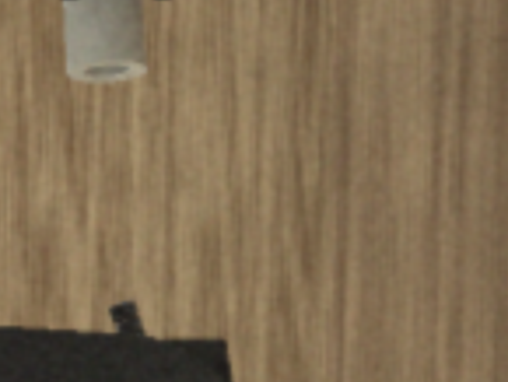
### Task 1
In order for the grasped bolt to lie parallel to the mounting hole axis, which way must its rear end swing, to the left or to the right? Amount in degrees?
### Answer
Hard to tell from this view: somewhere between 23.0° left and 5.0° right. A closer look or another angle would help.

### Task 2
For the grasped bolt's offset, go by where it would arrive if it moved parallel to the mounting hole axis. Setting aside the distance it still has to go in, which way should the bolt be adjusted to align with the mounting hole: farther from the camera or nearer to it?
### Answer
Nearer

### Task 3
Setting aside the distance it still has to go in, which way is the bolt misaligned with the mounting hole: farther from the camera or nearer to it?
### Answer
Farther

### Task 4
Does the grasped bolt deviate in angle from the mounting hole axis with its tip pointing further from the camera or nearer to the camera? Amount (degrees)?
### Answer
Hard to tell from this view: somewhere between 17.0° nearer and 12.0° further. A closer look or another angle would help.

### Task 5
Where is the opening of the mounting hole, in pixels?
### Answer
[107, 71]

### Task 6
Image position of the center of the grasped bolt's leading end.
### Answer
[121, 305]

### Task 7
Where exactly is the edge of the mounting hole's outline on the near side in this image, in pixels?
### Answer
[106, 65]

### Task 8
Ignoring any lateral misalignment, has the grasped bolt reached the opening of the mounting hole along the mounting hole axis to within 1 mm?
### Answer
no

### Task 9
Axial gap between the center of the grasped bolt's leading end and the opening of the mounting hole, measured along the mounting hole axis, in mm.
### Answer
23 mm

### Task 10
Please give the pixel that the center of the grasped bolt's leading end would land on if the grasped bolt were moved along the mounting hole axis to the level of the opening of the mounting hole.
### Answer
[108, 81]

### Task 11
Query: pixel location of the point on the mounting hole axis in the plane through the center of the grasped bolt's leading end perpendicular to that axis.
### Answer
[120, 301]
